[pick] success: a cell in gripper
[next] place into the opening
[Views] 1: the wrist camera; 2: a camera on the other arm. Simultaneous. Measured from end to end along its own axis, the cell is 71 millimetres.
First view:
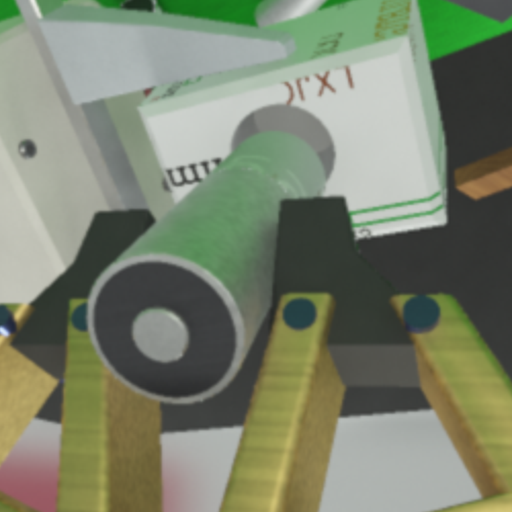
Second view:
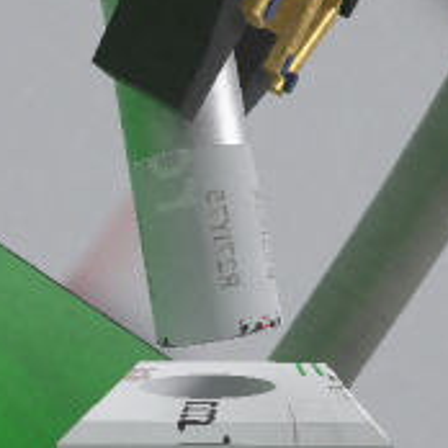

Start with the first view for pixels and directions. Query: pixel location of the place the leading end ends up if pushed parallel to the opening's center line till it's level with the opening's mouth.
(281,164)

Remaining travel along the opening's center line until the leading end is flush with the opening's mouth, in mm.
8.2 mm

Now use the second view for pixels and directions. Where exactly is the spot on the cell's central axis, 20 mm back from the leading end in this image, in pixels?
(200,217)

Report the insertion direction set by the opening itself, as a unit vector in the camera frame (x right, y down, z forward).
[0.00, 1.00, -0.07]

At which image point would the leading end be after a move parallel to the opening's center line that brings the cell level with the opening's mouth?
(220,386)

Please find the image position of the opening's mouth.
(207,385)

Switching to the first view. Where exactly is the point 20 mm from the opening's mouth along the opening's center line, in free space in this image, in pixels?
(264,196)

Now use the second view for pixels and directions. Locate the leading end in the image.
(220,335)

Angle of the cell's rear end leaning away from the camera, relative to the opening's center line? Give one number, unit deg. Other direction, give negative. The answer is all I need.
2

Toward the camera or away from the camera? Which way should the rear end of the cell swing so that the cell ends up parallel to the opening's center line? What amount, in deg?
Toward, 2°

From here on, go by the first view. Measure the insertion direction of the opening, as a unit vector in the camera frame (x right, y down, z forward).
[0.27, -0.53, 0.80]

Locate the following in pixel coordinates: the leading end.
(275,180)

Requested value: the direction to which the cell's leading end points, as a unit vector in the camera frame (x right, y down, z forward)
[0.30, -0.37, 0.88]

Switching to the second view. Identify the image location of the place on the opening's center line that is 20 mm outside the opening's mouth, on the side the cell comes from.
(208,264)

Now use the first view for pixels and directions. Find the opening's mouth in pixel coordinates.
(281,154)

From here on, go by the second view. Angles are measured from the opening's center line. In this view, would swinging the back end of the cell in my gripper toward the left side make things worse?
Yes

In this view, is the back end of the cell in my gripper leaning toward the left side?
Yes
